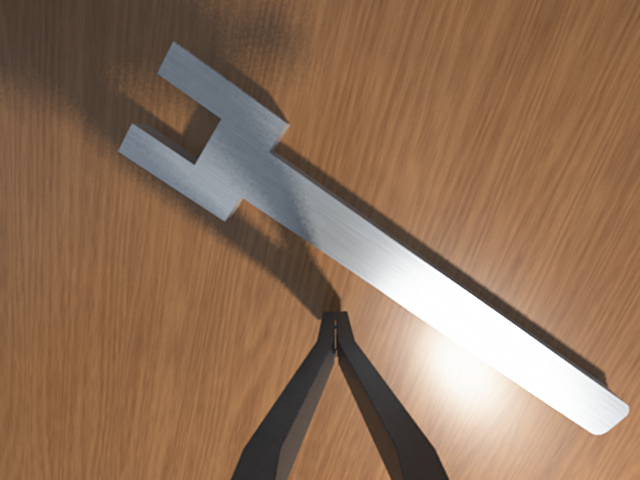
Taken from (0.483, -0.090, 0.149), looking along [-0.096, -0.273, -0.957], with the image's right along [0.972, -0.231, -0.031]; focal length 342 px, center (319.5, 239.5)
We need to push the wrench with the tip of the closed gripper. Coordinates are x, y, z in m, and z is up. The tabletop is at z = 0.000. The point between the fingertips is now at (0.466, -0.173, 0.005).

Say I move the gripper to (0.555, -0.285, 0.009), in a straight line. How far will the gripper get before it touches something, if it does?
All the way

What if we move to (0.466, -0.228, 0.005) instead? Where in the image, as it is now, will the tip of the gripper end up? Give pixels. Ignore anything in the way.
(358, 415)
